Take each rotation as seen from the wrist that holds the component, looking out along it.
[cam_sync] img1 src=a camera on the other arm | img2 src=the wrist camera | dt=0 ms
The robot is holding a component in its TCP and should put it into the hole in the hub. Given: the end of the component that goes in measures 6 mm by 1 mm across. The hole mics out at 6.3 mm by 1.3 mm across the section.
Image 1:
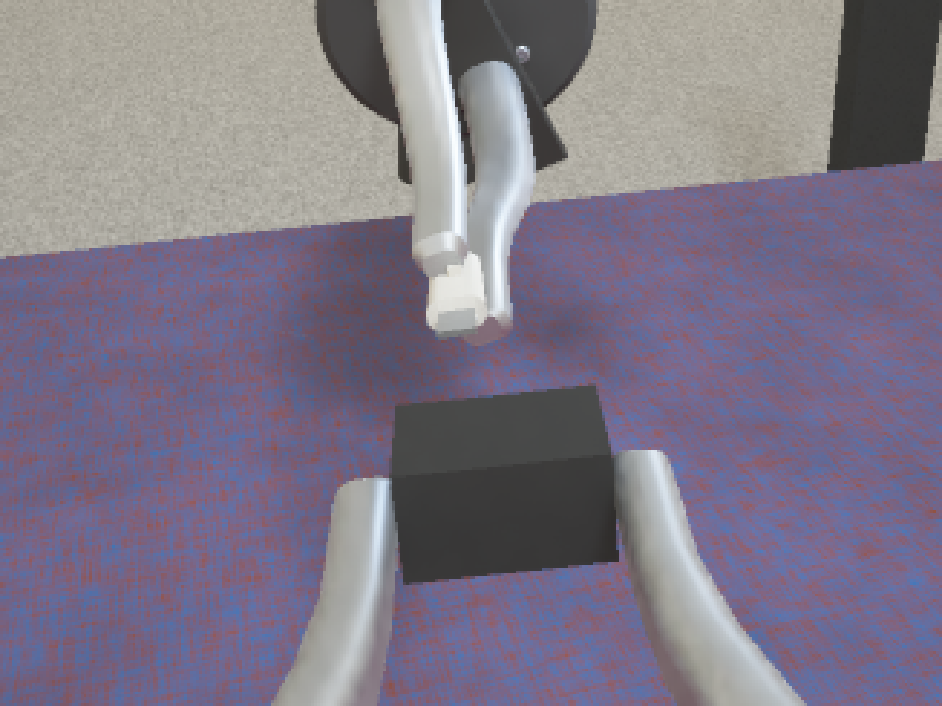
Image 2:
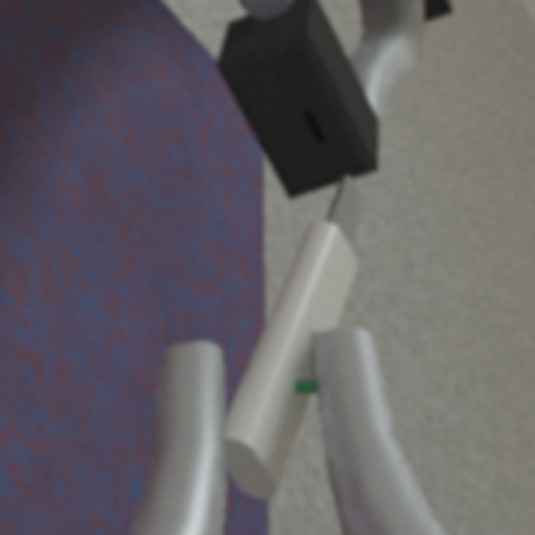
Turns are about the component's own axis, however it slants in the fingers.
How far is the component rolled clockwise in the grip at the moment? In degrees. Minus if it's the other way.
-21.2
